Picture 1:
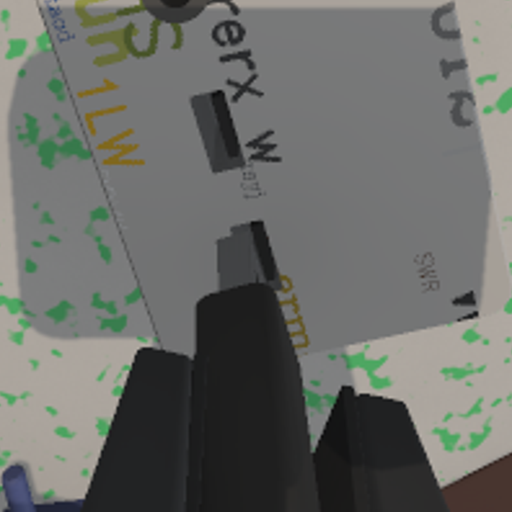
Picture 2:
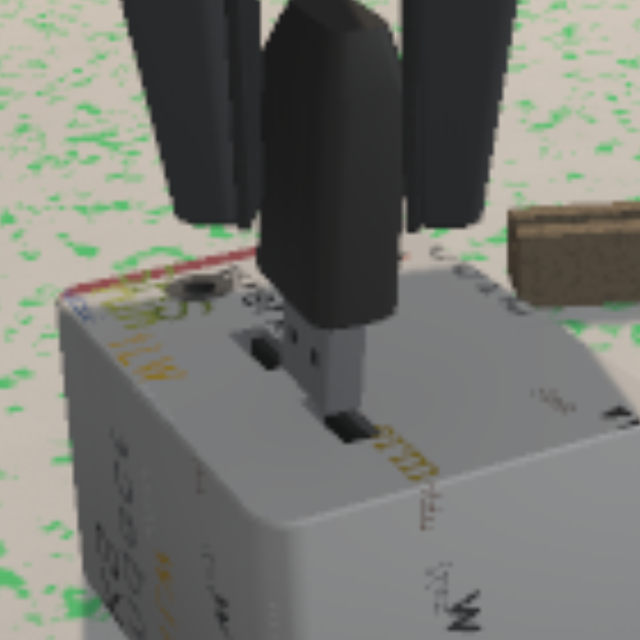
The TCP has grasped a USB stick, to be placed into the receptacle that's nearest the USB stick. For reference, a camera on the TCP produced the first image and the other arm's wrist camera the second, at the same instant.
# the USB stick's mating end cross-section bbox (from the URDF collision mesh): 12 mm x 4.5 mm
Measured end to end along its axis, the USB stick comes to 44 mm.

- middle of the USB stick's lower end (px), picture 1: x=243, y=267
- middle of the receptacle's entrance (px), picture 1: x=256, y=258
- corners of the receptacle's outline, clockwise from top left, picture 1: x=229, y=226, x=262, y=219, x=283, y=289, x=251, y=296
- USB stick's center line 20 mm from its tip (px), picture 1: x=253, y=391
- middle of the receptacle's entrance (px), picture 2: x=340, y=417
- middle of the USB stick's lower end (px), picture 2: x=320, y=387
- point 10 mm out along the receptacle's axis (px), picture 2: x=336, y=336
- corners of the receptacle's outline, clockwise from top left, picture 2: x=298, y=400, x=335, y=391, x=383, y=434, x=345, y=444
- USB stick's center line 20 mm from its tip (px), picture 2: x=328, y=225
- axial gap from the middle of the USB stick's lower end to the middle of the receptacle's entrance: 3 mm
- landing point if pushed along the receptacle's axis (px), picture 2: x=321, y=414
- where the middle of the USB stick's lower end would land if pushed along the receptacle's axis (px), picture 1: x=243, y=251
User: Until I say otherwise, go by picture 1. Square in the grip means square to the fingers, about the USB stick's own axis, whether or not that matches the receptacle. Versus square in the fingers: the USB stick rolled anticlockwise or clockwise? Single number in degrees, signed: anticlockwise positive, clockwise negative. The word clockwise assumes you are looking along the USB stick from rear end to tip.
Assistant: 31
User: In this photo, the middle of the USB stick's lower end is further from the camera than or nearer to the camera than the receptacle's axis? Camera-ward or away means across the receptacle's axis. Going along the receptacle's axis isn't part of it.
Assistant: nearer
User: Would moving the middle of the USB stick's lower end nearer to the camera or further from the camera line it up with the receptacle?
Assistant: further
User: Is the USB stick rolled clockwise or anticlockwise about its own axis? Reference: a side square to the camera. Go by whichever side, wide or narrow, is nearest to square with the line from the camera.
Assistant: anticlockwise
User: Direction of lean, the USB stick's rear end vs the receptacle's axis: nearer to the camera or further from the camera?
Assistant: further
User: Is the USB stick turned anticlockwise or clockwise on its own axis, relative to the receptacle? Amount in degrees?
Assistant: 0°
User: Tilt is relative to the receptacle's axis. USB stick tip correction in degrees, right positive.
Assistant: 4
